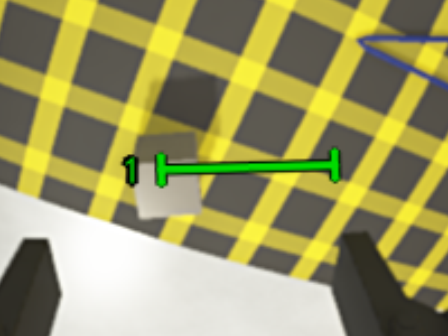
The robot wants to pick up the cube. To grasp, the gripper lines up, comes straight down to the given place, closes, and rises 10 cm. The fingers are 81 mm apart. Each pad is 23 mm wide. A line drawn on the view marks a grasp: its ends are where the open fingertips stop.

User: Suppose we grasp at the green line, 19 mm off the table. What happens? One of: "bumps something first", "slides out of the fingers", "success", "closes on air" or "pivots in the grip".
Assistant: bumps something first
